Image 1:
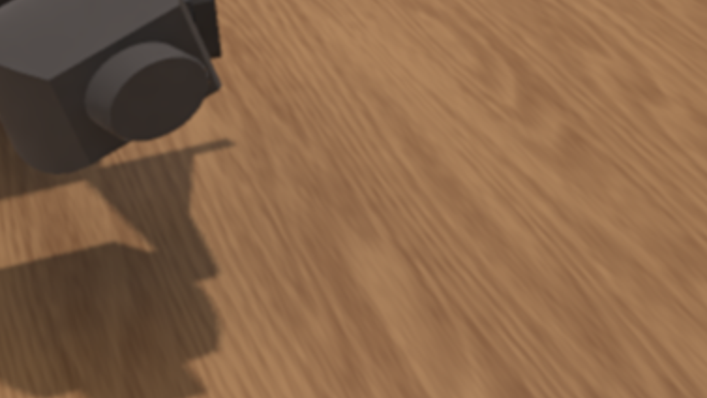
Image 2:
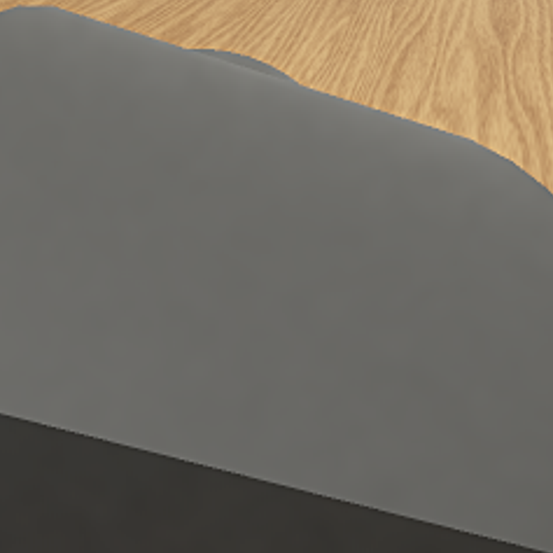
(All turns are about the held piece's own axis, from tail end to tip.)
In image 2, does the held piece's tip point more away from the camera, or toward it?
Away
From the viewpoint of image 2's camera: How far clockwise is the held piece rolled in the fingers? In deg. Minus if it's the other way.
18
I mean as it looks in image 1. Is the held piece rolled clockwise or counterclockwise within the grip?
Counterclockwise
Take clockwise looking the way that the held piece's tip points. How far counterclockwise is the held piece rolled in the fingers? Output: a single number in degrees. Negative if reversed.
-18
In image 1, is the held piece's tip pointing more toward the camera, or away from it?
Toward
